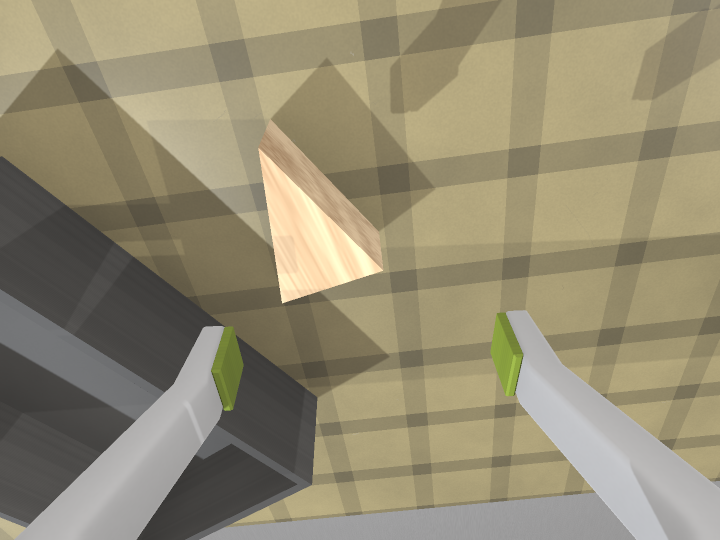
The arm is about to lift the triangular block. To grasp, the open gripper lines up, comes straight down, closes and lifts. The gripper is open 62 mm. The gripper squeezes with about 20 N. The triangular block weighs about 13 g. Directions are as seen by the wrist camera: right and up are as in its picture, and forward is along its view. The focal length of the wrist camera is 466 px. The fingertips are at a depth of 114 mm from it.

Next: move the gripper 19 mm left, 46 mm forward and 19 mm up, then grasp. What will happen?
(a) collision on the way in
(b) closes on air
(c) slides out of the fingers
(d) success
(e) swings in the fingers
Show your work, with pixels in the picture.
Open fingertips: [219, 267] and [400, 258]
Their height above the table: 14 mm
Way in: clear.
The fingers overlap it by 11 mm from their tips.
Width at the pads: 34 mm
Once gripped, the pads press on it head-on.
Weight: about 13 g
Center of mass: [312, 226], 14 mm horizontally from the middle of where it's gripped
The pads can hold that.
Answer: d

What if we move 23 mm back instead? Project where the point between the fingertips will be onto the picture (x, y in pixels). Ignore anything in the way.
[367, 356]

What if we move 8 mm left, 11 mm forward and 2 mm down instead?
[336, 339]

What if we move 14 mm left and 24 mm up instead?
[307, 239]

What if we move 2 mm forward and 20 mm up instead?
[365, 258]

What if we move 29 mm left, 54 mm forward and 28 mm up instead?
[284, 240]
